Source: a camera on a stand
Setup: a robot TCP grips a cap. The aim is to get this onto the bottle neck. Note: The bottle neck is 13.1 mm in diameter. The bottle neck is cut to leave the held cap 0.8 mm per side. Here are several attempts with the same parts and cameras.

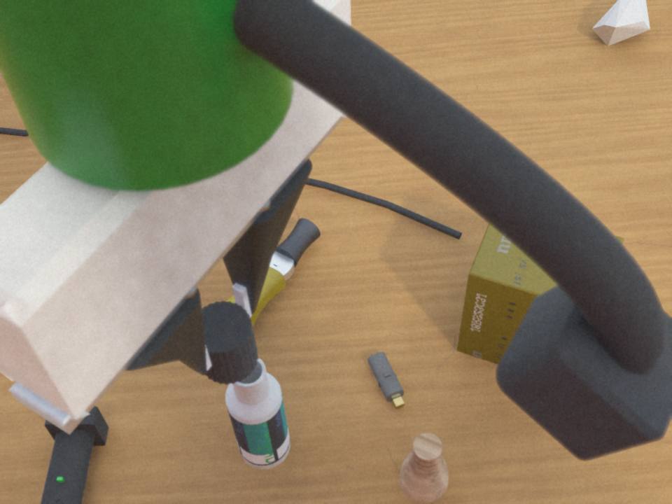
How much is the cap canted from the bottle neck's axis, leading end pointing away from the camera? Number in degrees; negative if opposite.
0
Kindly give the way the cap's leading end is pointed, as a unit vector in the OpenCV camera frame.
[0.04, 0.61, 0.79]

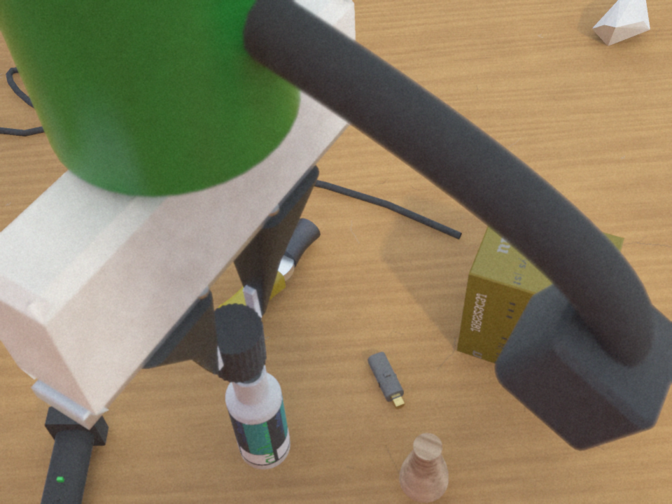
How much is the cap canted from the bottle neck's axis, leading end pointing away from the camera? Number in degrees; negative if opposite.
2
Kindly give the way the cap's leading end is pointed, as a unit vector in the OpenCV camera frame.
[-0.01, 0.59, 0.81]
